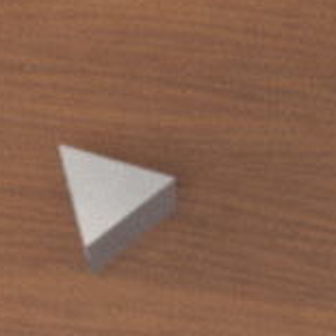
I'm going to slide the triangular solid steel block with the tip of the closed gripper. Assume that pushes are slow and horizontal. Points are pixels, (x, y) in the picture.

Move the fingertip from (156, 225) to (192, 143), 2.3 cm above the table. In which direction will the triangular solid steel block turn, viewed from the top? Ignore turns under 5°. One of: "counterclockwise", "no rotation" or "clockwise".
counterclockwise

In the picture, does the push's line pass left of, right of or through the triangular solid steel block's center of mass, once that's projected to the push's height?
Right of it

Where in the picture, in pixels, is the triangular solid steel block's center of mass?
(108, 204)

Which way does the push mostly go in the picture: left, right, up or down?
up
